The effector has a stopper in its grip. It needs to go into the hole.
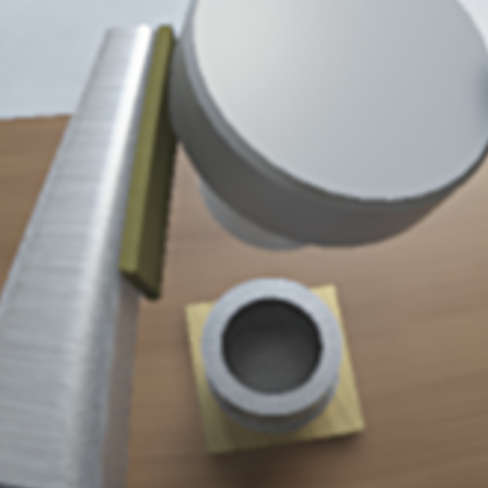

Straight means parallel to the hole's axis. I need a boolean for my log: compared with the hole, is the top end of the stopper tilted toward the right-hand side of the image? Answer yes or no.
yes

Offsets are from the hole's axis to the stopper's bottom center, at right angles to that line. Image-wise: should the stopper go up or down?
Down
